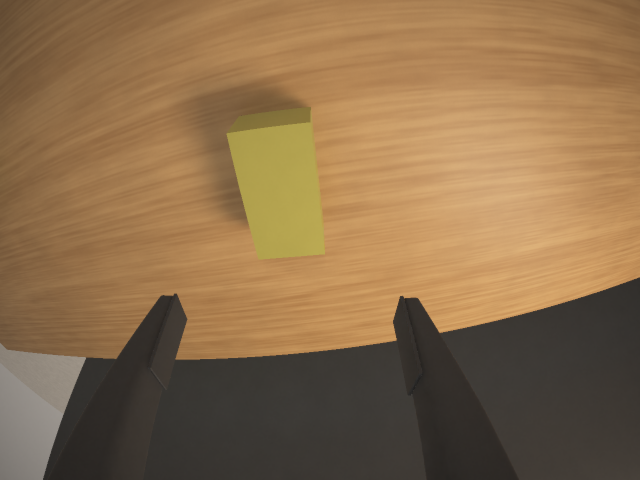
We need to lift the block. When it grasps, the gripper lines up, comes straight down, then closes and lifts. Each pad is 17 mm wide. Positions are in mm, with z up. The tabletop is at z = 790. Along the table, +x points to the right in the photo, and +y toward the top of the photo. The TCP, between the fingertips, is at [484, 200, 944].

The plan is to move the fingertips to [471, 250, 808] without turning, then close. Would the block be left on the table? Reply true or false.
true

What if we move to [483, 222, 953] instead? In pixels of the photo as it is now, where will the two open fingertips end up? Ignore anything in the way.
[156, 284] and [406, 286]

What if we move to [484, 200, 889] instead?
[211, 229] and [376, 229]

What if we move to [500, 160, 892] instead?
[249, 286] and [395, 285]

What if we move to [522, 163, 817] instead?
[291, 213] and [403, 214]

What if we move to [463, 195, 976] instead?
[120, 370] and [350, 386]

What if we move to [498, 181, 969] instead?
[212, 382] and [428, 380]

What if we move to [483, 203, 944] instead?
[178, 302] and [394, 305]

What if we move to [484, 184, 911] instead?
[208, 279] and [379, 280]
